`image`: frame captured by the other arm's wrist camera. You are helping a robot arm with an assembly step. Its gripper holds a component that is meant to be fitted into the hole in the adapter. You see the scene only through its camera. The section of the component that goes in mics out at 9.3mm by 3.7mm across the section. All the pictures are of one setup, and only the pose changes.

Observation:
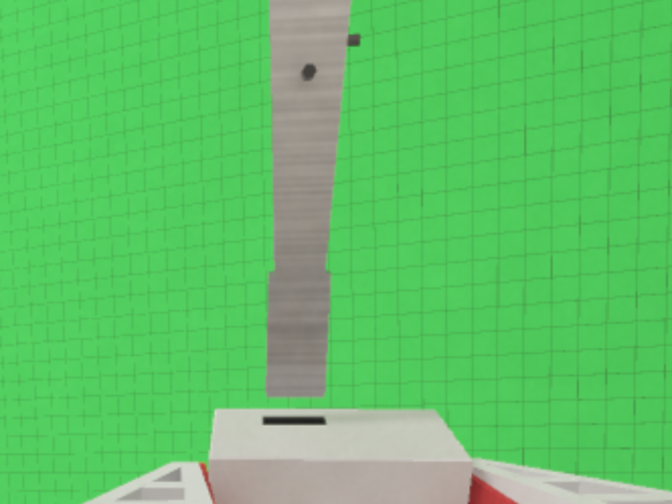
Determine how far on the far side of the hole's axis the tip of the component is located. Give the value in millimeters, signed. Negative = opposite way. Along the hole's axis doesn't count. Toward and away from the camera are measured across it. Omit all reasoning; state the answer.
0.0
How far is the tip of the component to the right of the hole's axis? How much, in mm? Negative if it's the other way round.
0.0
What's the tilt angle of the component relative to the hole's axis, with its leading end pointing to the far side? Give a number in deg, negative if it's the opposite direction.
0.0
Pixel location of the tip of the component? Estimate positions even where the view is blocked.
(294, 394)
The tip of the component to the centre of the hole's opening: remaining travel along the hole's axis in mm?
4.4 mm

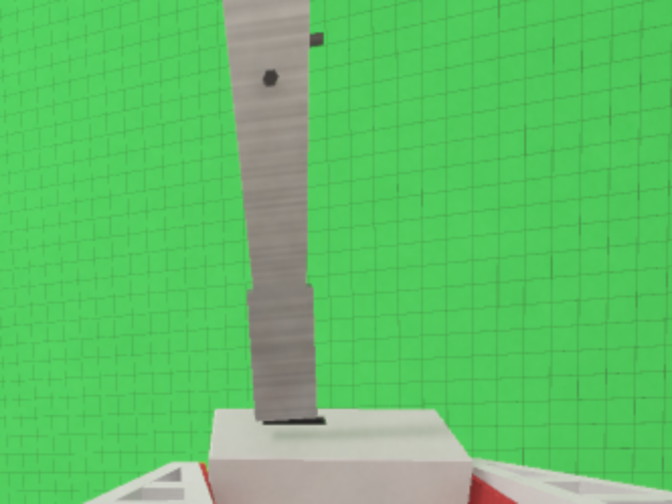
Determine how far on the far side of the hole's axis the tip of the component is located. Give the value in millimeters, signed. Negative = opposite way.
-8.2
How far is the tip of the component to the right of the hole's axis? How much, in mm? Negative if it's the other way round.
-1.3
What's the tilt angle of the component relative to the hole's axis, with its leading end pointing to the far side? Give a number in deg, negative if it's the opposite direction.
+1.3
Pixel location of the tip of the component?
(285, 415)
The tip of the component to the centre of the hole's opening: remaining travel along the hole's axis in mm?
3.3 mm

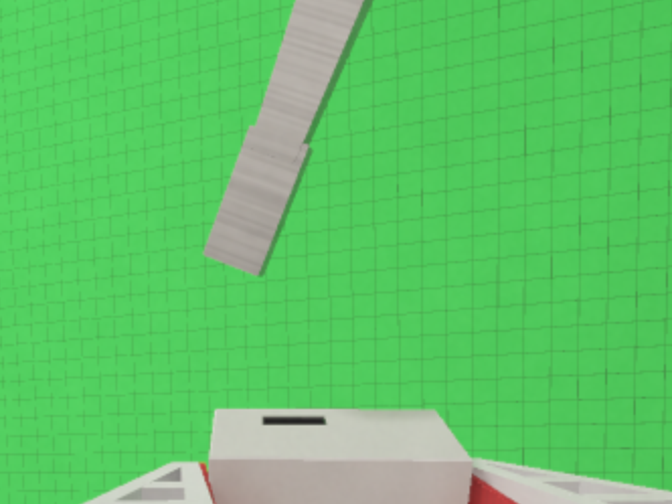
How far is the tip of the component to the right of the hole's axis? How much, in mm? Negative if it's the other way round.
-10.0
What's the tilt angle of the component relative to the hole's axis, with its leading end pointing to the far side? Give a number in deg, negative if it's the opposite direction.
-5.8
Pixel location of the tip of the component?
(232, 266)
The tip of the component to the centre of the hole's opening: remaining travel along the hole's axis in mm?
24.6 mm

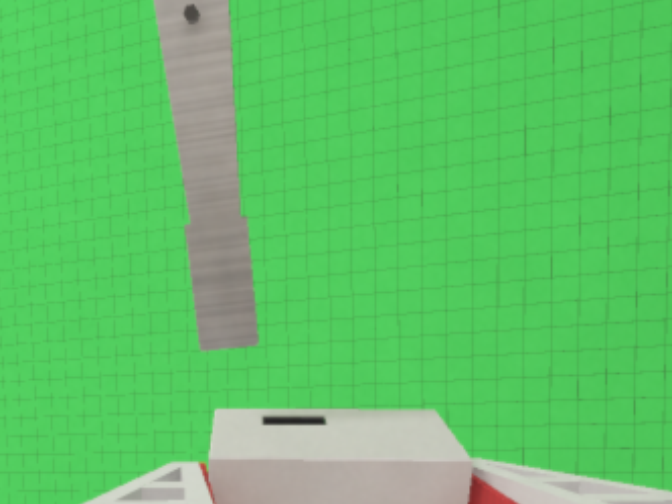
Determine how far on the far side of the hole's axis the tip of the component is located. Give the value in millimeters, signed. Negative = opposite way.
+0.2
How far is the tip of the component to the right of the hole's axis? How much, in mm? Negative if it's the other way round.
-10.4
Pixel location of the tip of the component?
(229, 346)
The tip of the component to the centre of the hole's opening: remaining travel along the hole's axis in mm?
12.2 mm

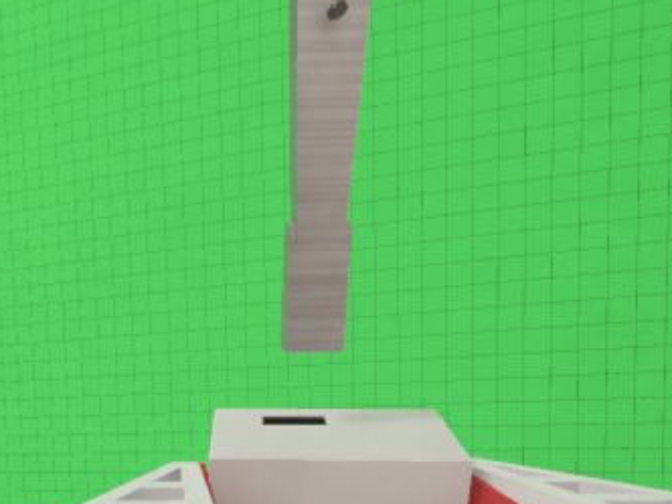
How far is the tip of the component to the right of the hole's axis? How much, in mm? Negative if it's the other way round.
+2.4
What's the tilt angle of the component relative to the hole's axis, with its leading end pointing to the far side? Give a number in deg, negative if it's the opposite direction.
-0.8
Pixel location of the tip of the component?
(311, 350)
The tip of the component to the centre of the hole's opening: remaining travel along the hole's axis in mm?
11.5 mm

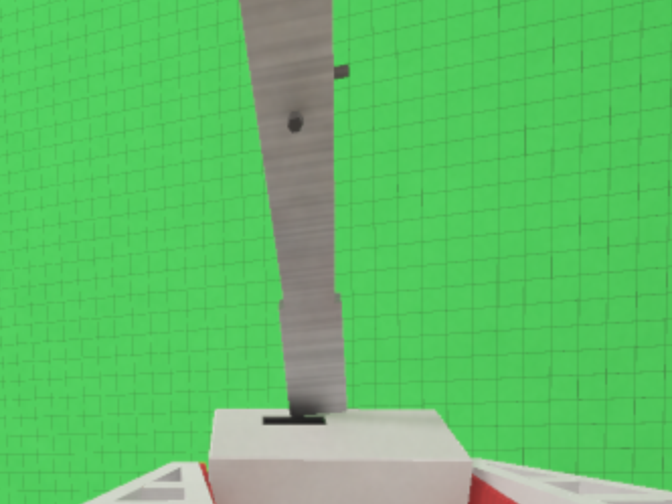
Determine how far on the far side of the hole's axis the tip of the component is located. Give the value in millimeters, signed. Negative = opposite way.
+3.3
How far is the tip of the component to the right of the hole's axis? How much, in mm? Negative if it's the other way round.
+3.8
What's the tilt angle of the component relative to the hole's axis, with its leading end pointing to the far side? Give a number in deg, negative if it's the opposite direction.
+15.1
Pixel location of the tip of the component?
(318, 408)
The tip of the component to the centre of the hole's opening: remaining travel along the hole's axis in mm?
1.1 mm

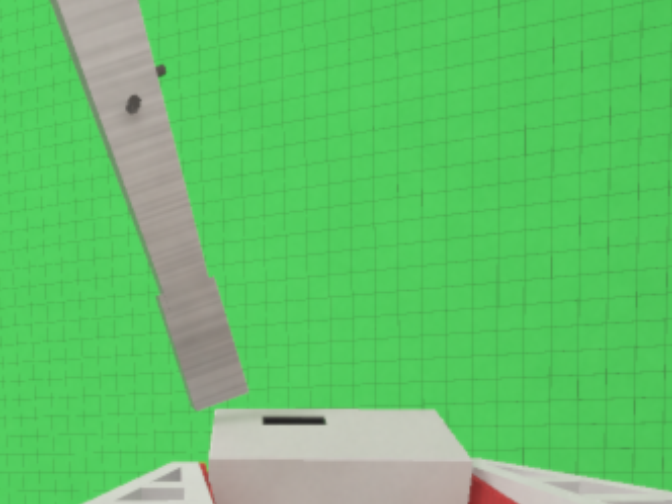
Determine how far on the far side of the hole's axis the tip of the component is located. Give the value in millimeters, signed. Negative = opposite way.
+0.3
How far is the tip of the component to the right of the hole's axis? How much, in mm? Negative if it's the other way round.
-11.9
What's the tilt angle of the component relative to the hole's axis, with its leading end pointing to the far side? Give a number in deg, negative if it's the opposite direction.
-4.5
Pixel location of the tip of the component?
(220, 400)
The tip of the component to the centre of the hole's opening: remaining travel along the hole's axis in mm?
3.1 mm

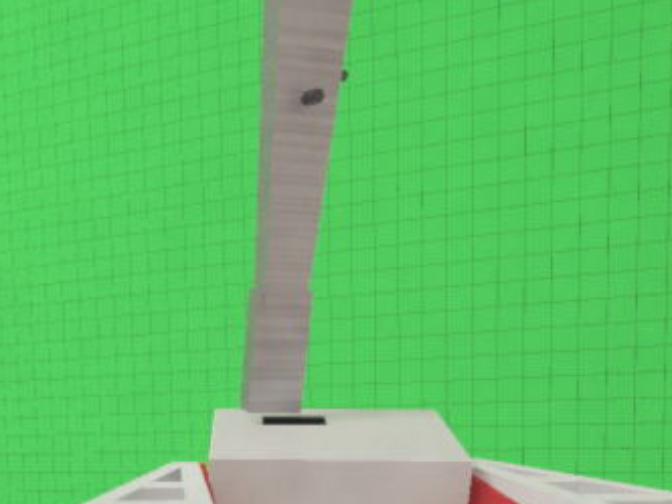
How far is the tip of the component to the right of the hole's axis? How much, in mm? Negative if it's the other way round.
-3.9
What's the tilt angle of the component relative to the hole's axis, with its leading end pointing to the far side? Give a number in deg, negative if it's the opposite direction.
-5.5
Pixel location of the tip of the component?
(269, 410)
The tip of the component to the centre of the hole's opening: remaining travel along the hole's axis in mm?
1.6 mm
